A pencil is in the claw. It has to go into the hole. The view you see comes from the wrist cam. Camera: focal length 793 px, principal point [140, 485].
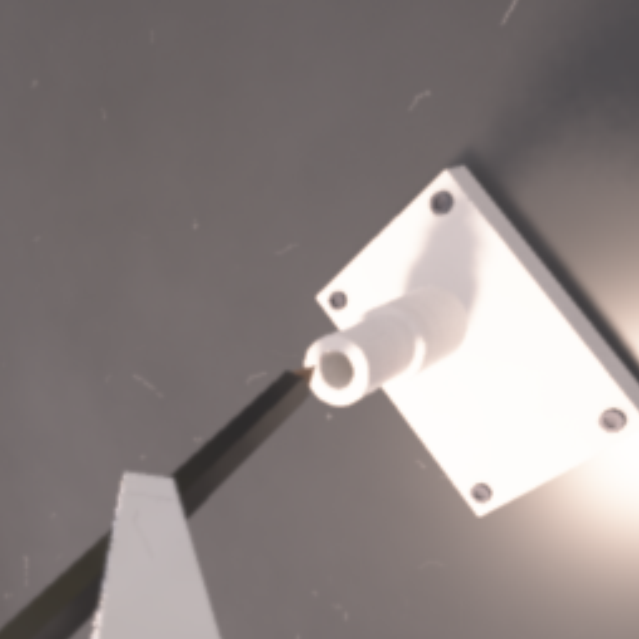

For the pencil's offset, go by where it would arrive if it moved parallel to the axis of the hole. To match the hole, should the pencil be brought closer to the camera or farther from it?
Closer

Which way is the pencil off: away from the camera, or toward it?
away

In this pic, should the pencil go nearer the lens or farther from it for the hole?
Nearer

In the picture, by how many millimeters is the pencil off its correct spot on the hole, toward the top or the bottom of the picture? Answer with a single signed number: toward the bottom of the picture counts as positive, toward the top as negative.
-3.1 mm

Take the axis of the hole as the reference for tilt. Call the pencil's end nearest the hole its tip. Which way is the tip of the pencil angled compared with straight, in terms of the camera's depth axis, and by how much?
Away from the camera, 7°

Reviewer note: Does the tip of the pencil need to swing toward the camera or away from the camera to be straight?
The tip needs to swing 7° toward the camera.

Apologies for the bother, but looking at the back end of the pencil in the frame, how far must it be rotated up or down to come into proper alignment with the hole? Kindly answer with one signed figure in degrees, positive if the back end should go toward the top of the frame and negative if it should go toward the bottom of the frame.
+10°

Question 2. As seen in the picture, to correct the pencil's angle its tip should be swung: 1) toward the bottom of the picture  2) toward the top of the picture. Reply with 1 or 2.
1
